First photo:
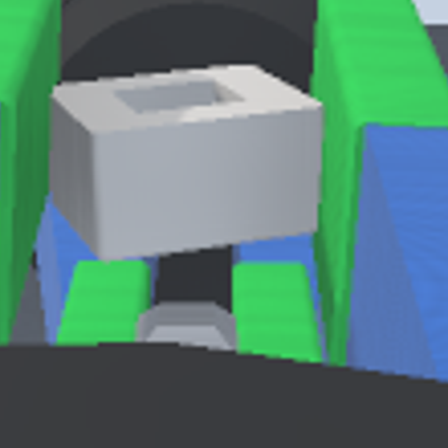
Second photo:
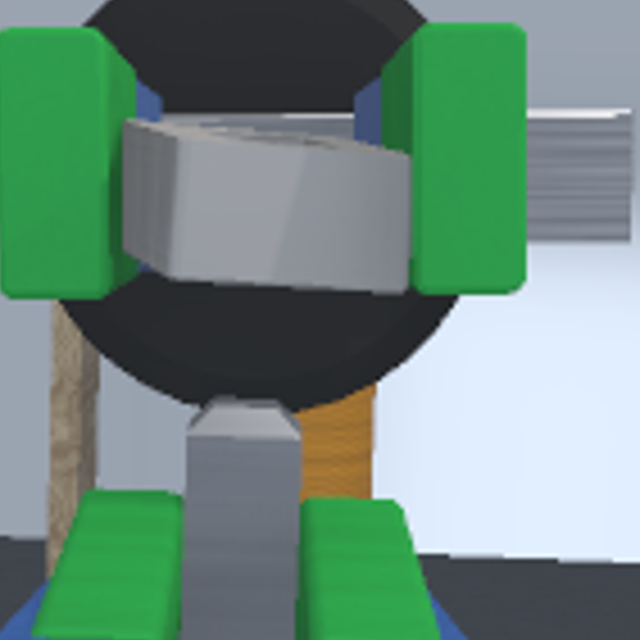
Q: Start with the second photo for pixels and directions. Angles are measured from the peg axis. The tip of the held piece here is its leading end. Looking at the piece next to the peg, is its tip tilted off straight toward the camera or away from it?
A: Its tip is tilted off away from the camera.
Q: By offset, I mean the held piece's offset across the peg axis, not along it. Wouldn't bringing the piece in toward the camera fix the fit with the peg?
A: Yes
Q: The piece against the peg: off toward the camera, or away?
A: away
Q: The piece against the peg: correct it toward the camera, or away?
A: toward the camera
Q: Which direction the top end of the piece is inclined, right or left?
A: It is inclined to the right.
